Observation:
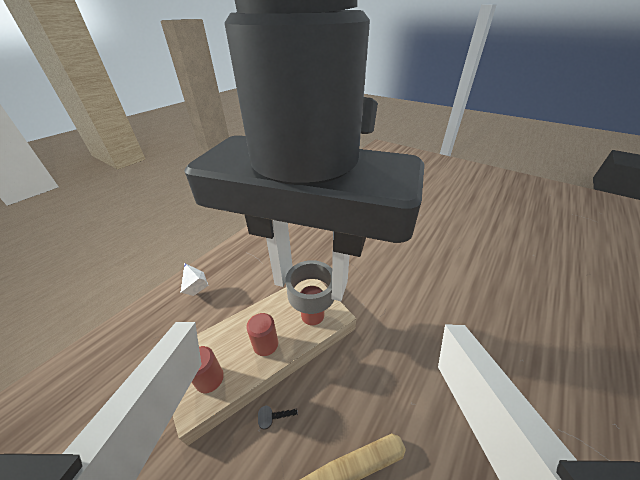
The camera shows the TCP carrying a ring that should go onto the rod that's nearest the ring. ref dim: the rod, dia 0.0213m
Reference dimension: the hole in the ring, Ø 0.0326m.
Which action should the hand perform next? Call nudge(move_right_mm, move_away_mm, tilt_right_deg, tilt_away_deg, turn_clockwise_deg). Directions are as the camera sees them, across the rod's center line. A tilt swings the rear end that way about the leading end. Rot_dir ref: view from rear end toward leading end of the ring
nudge(0.0, 0.0, 0, 0, 0)
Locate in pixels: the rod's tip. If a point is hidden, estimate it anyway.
(311, 293)
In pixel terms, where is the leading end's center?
(311, 293)
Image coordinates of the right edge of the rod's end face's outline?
(321, 293)
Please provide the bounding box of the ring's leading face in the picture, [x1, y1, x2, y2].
[287, 275, 335, 314]
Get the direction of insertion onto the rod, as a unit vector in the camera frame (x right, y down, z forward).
[0.01, 0.76, 0.65]
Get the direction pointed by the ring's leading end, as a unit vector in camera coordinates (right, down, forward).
[0.01, 0.76, 0.65]
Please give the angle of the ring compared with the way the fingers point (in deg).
0
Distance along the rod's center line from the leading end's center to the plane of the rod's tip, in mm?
0.2 mm
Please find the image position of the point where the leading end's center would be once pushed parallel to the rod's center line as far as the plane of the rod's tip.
(311, 293)
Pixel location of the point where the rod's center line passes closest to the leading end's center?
(311, 293)
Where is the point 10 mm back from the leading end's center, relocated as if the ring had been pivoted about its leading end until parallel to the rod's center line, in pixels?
(311, 285)
